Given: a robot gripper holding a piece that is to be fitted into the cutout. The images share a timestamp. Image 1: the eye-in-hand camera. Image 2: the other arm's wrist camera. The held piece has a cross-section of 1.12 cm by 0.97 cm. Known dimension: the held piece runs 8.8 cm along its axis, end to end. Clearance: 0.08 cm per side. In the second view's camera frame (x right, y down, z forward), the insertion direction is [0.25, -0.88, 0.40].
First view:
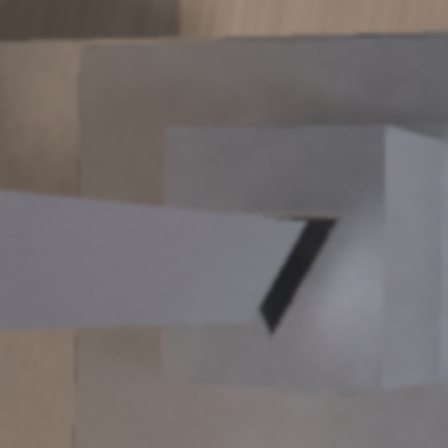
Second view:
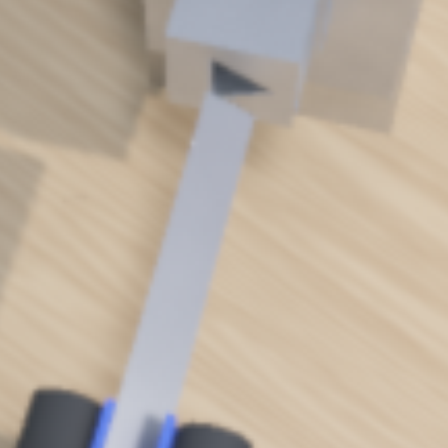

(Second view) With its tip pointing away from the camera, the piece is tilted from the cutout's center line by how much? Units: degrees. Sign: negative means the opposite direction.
0
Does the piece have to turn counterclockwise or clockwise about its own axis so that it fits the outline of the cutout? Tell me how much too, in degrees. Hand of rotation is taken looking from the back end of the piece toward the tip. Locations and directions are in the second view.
0 degrees
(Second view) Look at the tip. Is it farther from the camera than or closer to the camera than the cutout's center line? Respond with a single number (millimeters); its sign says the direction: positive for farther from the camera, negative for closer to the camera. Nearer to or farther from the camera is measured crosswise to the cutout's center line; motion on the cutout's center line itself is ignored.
-0.7
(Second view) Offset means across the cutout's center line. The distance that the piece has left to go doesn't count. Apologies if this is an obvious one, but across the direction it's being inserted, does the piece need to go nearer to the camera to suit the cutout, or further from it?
further
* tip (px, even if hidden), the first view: [253, 254]
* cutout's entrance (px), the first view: [271, 256]
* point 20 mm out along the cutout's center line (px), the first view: [184, 251]
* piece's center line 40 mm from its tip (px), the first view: [42, 243]
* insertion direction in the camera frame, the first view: [0.26, 0.01, 0.96]
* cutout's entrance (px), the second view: [230, 83]
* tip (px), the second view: [223, 108]
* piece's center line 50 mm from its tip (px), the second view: [158, 340]
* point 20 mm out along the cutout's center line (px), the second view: [206, 170]
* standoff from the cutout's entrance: 6.2 mm
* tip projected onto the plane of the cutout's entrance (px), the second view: [230, 81]
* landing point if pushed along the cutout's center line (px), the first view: [278, 256]
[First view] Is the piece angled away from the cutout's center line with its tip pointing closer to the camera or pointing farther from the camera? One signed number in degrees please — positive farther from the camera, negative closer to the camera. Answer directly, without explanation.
0
